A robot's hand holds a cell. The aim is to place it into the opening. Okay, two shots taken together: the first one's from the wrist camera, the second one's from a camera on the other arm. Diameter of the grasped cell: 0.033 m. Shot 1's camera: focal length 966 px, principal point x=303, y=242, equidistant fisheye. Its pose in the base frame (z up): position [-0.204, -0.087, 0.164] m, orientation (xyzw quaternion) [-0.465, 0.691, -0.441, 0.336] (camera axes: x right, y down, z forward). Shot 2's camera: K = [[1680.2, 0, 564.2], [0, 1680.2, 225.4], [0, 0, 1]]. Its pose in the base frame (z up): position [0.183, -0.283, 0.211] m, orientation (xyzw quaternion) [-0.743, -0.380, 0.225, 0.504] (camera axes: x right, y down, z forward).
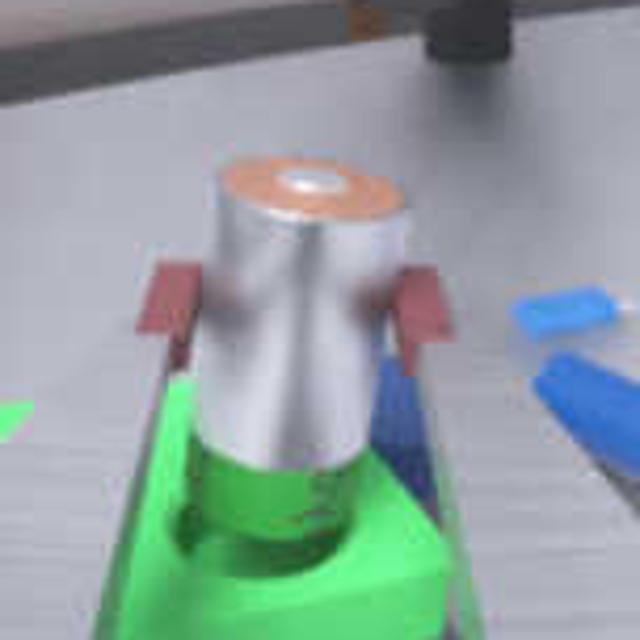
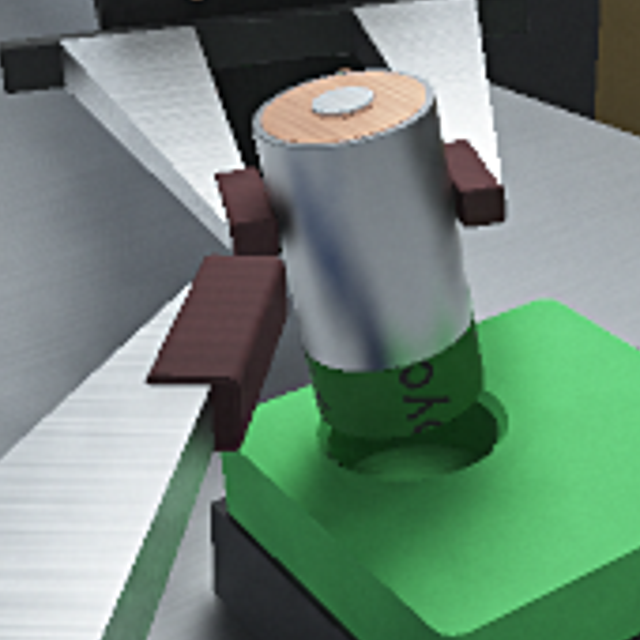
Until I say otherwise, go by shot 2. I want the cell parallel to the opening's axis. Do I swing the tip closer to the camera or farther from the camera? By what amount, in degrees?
1 degree closer
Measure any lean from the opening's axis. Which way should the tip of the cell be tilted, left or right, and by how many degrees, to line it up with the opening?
Left, 6 degrees
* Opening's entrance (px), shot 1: x=259, y=518
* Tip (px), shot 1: x=268, y=487
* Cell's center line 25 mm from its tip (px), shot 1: x=285, y=375
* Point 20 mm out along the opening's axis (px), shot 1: x=259, y=433
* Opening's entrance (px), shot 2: x=413, y=425
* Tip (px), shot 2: x=401, y=390
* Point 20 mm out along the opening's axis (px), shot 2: x=407, y=337
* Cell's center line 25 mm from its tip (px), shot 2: x=378, y=279
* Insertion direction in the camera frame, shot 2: [0.02, 0.90, 0.44]
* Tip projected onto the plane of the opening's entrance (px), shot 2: x=403, y=425
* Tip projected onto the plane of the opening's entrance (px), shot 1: x=268, y=520
